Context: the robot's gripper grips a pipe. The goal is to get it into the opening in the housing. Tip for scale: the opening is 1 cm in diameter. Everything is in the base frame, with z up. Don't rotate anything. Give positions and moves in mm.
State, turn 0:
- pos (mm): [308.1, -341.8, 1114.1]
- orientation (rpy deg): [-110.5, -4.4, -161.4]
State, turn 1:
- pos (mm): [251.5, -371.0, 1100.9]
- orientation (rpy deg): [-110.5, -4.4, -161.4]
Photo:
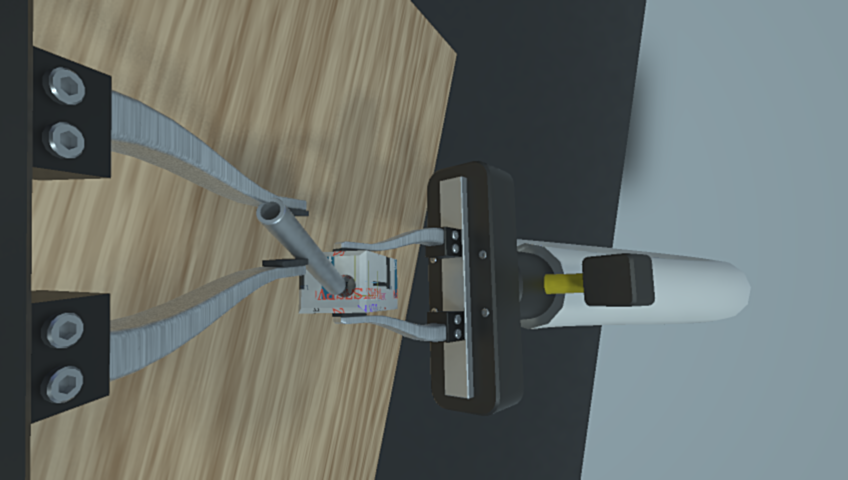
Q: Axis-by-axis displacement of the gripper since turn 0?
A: [-56.6, -29.2, -13.2]
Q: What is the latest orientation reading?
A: [-110.5, -4.4, -161.4]
